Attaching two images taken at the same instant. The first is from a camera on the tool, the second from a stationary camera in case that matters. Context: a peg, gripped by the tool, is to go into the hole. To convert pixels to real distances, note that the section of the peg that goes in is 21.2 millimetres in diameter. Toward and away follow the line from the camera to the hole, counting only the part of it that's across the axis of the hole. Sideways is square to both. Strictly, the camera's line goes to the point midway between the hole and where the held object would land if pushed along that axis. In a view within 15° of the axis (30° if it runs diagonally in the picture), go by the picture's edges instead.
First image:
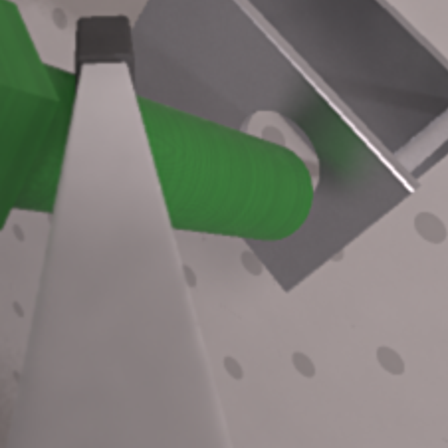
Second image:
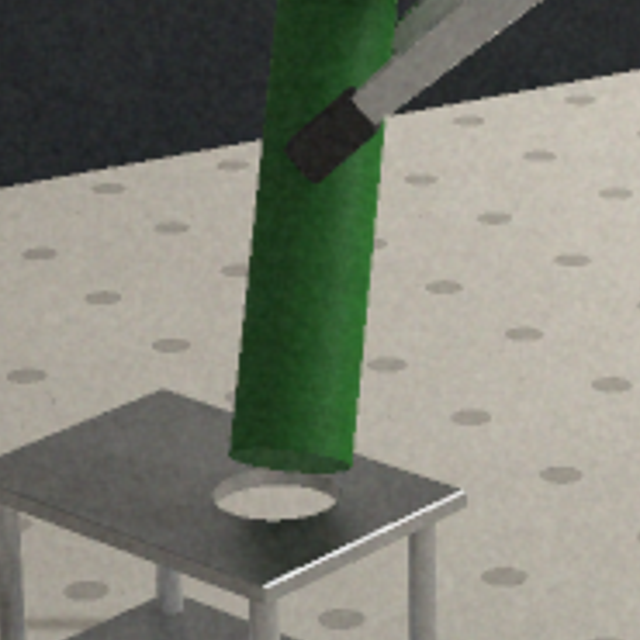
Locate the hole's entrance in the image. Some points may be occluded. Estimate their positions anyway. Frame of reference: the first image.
(277, 155)

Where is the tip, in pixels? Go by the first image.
(268, 191)

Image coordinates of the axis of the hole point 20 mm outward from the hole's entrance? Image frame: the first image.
(223, 193)

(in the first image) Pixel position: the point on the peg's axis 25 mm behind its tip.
(212, 178)

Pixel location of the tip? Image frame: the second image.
(290, 461)

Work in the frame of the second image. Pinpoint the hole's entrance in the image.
(276, 493)

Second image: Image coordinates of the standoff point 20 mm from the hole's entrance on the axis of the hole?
(273, 386)

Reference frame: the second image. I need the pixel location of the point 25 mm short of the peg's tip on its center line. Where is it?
(304, 319)

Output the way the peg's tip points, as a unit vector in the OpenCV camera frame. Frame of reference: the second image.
[-0.10, 0.96, -0.25]

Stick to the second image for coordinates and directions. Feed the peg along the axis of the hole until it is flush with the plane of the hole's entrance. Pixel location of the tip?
(291, 503)

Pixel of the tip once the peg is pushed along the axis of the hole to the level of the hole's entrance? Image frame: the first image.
(288, 176)

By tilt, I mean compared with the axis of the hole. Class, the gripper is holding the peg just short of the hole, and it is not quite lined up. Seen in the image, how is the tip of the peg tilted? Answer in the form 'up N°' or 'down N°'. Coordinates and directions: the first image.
down 20°

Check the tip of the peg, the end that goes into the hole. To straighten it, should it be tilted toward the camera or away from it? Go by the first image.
Toward the camera

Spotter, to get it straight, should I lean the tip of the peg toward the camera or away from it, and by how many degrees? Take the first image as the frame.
Toward the camera, 28°

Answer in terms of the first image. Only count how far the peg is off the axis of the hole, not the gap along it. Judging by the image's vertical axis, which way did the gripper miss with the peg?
Down

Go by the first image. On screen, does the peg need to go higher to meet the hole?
Yes

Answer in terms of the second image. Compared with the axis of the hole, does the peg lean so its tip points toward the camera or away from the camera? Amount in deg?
Toward, 33°

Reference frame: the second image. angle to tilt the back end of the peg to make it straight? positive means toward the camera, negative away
+33°
